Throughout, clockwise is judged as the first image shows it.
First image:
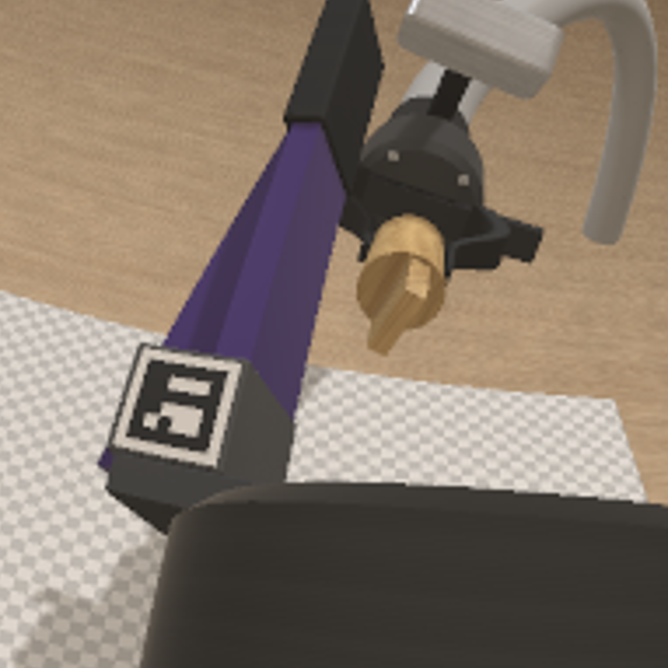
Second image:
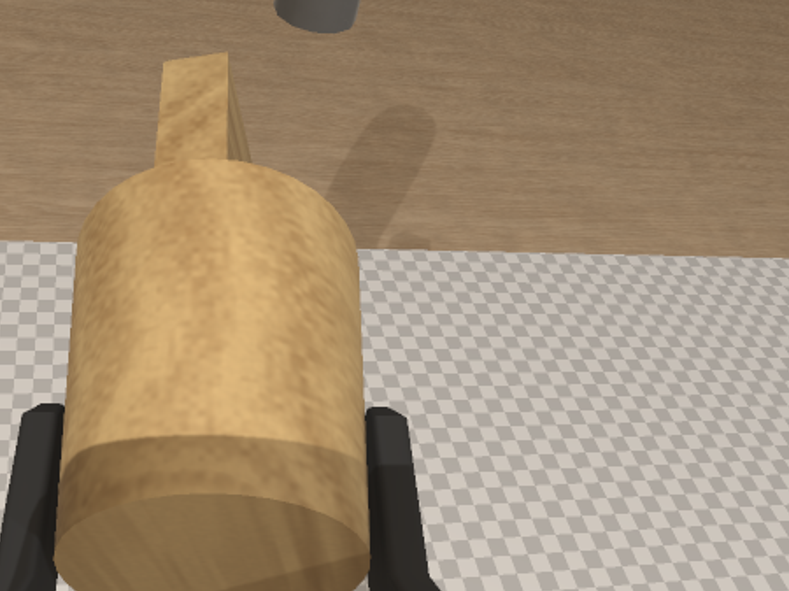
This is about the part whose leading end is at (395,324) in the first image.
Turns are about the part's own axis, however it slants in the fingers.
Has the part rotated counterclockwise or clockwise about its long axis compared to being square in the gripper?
Clockwise

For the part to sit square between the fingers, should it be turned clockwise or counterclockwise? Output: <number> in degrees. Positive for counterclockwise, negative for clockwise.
12
